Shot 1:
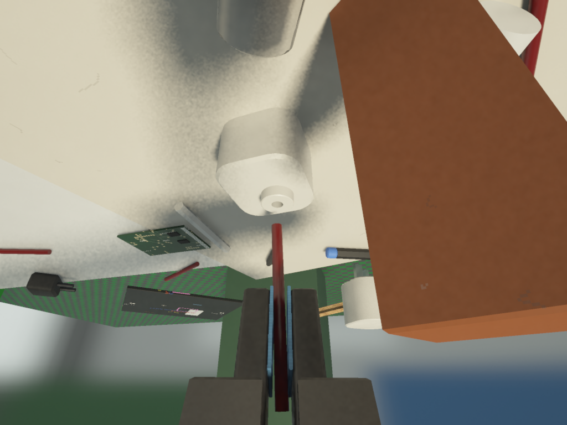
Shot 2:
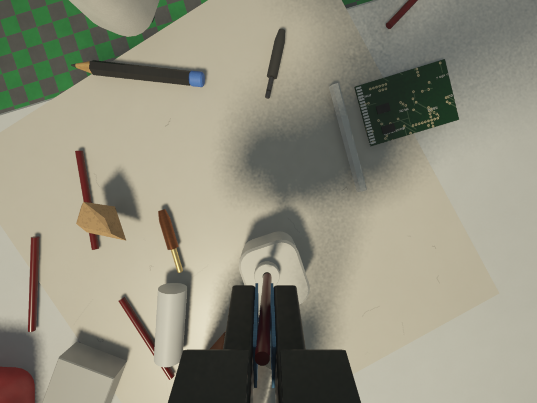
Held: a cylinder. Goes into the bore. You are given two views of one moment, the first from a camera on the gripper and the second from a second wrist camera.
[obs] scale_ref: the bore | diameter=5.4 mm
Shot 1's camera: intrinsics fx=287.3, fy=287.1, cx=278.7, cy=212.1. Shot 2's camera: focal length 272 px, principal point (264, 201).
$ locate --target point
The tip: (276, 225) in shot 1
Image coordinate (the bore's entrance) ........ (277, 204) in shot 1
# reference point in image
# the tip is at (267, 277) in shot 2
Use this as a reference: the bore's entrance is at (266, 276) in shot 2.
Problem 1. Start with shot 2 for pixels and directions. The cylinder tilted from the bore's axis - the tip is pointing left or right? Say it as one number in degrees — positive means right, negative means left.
2.0

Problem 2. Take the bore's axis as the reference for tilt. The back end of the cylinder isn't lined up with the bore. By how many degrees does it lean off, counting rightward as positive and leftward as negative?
-2.0°

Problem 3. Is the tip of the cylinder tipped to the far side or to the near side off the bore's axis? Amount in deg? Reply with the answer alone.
Near side, 0.2°

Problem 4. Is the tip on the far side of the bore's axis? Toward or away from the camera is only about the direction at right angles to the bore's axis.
No

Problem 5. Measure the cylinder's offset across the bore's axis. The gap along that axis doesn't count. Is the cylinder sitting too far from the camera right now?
No

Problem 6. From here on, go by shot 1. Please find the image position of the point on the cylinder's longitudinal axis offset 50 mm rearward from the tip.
(280, 347)

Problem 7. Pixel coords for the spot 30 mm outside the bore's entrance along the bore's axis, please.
(276, 267)

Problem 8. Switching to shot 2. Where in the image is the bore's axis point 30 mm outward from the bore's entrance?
(267, 298)

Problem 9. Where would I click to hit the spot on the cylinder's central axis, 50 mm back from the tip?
(264, 325)

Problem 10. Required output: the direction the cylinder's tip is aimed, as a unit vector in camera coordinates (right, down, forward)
[0.03, -0.09, 1.00]

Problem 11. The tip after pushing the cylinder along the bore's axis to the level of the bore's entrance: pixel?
(267, 271)

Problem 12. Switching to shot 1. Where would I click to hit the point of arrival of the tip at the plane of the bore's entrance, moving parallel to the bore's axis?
(277, 208)

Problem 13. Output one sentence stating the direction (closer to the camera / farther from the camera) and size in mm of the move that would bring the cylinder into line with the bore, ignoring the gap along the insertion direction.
Move it 3.0 mm closer to the camera.

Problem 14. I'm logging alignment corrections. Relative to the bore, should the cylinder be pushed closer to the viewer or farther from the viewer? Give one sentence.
It should be pushed closer to the viewer.
